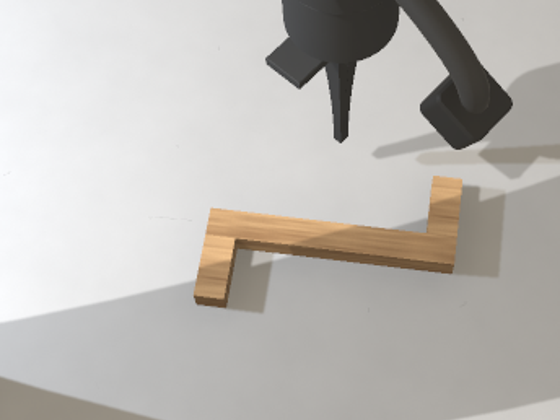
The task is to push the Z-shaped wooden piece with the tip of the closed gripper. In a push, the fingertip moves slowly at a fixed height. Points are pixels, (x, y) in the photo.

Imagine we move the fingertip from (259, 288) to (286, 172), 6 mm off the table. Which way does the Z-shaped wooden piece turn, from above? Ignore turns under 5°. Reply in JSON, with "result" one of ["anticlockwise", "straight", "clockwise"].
{"result": "clockwise"}
